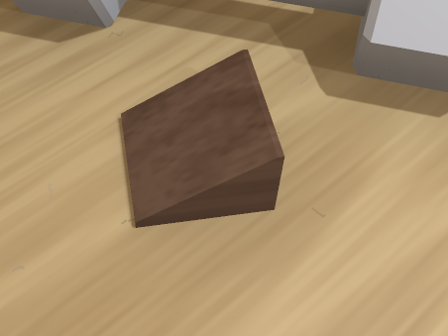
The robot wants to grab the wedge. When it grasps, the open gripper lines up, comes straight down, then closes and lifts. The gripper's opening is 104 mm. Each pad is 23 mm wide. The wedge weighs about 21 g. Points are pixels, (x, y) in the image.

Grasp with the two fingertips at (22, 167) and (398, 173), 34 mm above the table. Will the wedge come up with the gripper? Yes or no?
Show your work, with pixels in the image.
Way in: clear.
Between the pads: nothing. They close 7 mm short of it.
Answer: No
